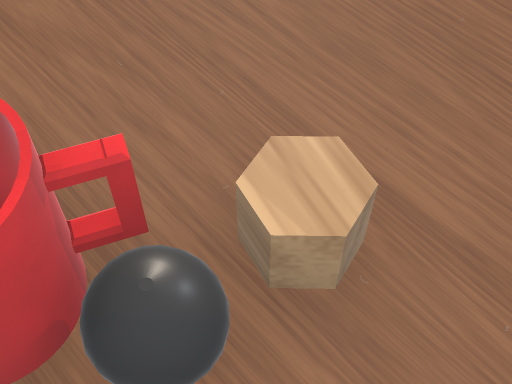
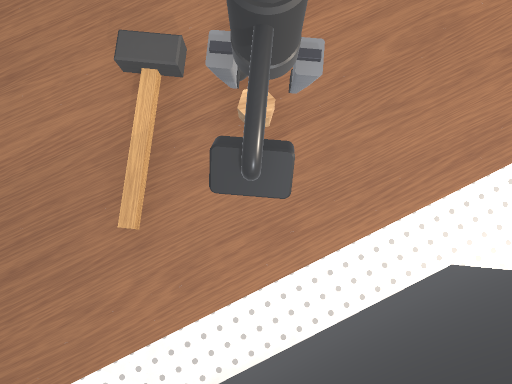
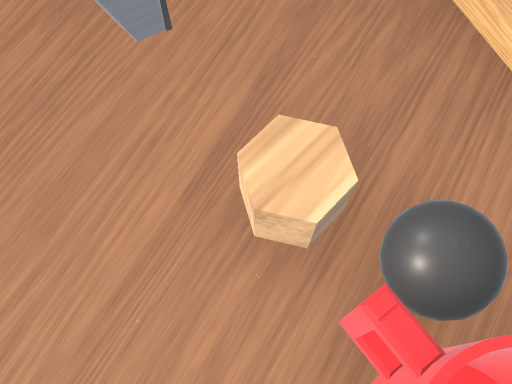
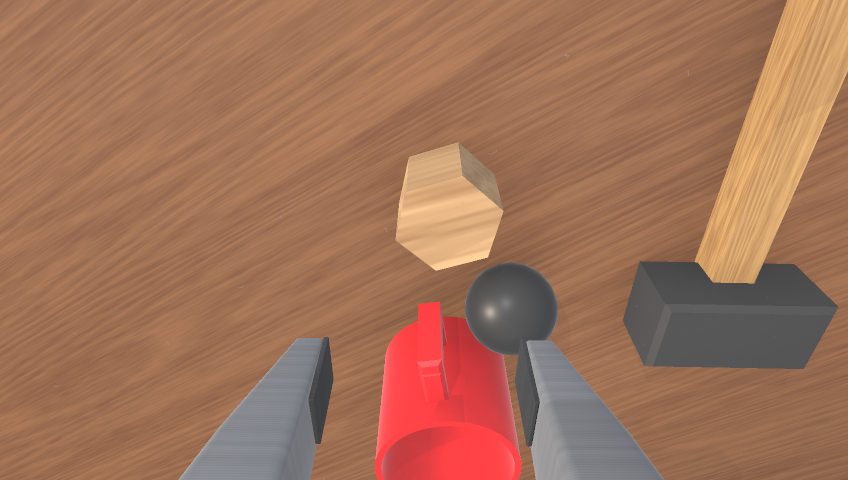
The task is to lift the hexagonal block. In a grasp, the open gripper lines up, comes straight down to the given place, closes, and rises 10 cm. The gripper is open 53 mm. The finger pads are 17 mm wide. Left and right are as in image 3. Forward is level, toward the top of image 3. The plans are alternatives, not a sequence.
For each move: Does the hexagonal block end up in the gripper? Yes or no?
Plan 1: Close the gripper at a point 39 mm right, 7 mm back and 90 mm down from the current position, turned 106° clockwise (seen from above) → No
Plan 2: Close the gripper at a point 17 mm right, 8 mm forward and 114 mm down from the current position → No
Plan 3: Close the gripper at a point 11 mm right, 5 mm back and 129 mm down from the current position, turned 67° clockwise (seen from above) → No
